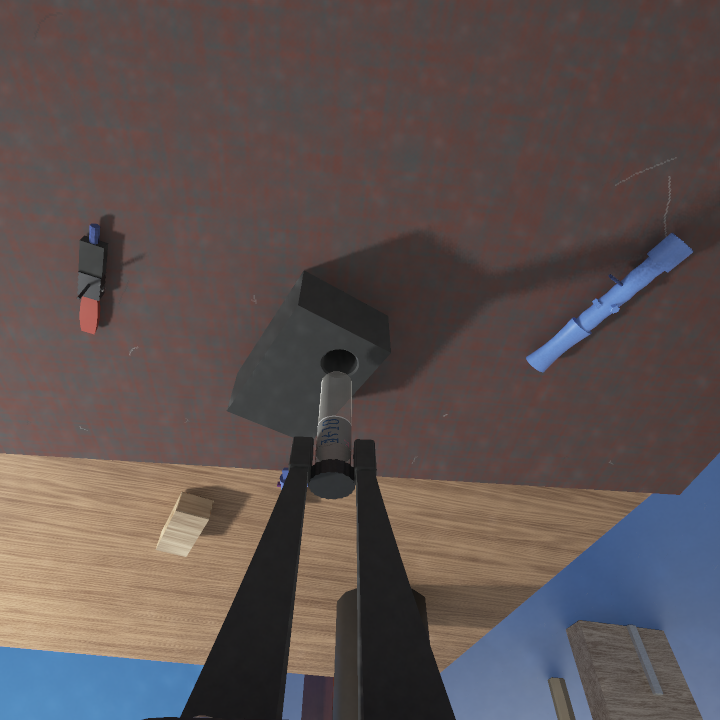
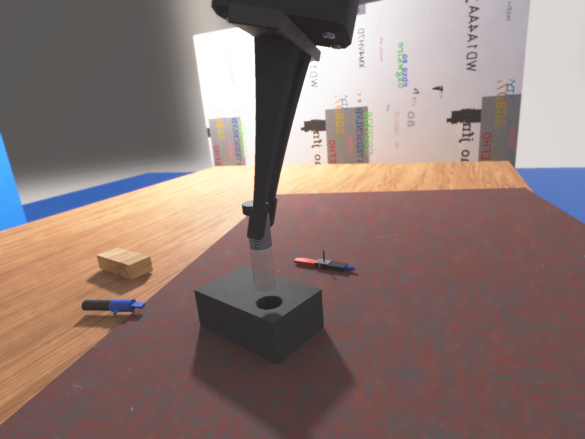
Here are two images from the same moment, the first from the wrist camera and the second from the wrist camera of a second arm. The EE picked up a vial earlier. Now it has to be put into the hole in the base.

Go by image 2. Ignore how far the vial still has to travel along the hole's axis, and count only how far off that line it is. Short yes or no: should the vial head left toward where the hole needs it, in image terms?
No
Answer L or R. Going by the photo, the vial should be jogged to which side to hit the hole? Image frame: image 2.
R
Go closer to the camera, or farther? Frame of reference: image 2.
Closer.
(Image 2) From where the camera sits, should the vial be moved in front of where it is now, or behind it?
in front
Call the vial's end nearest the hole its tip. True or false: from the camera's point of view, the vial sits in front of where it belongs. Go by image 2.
False
